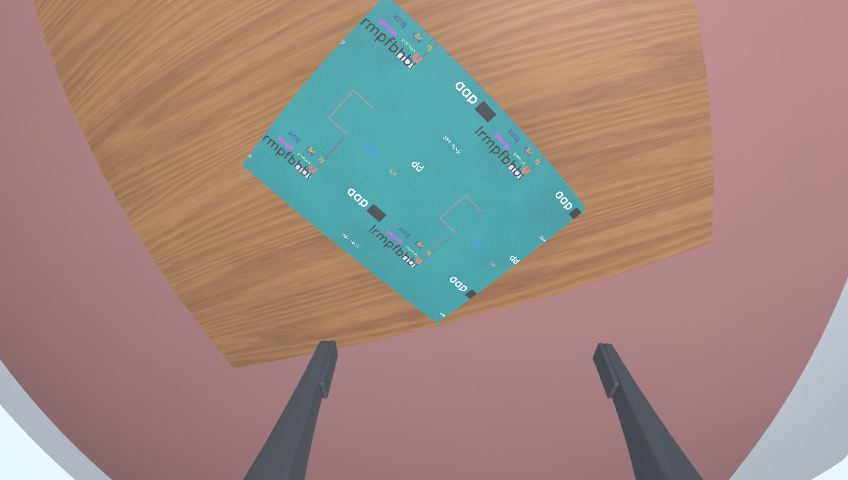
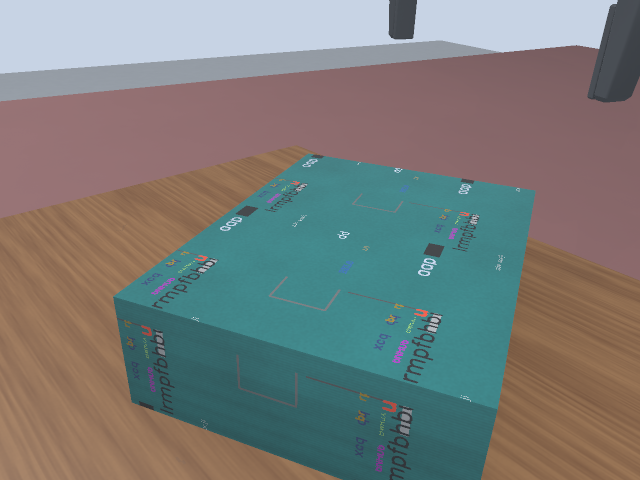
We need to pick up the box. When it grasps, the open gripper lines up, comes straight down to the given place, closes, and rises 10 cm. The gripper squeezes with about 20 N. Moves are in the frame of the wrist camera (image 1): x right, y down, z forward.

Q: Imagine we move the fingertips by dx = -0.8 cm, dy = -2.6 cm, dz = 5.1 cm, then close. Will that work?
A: No.
